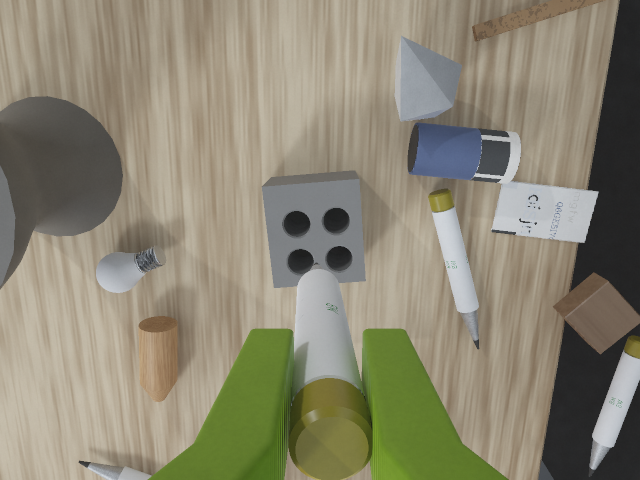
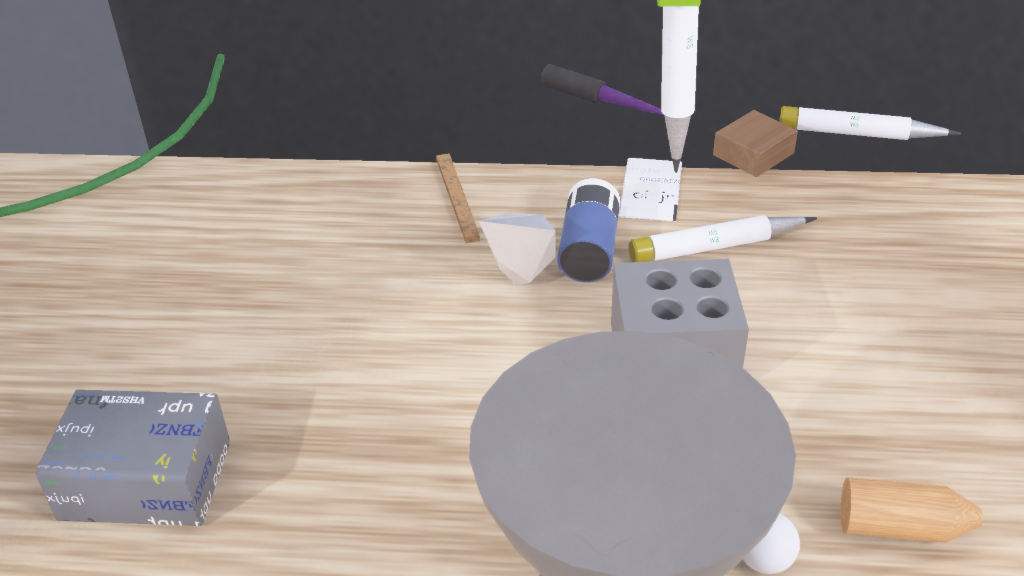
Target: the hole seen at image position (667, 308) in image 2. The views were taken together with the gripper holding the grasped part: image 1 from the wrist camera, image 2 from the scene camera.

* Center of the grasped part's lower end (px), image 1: (316, 264)
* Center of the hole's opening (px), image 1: (296, 224)
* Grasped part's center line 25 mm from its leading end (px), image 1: (318, 287)
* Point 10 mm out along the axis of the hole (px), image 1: (295, 229)
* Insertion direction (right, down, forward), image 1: [0.00, -0.26, 0.97]
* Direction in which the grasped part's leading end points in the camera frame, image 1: [-0.05, -0.22, 0.98]
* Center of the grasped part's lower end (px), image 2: (676, 171)
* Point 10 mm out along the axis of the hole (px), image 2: (668, 290)
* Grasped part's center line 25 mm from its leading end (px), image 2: (677, 115)
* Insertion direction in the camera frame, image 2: [0.02, 0.76, 0.65]
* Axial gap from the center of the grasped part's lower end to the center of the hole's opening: 61 mm
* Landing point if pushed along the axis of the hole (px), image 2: (665, 291)
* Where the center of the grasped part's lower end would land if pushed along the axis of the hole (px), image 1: (319, 224)
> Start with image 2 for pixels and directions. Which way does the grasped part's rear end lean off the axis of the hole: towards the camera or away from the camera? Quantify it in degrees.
2° away
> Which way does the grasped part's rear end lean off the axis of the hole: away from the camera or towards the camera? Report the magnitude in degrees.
2° away
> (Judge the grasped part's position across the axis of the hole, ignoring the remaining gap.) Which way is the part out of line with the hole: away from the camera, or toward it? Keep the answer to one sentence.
It is out of line away from the camera.
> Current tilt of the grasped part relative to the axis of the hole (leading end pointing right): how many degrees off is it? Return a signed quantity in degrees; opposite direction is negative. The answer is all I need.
3
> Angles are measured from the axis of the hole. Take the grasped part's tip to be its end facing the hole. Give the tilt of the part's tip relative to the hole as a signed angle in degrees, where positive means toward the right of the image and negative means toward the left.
+3°
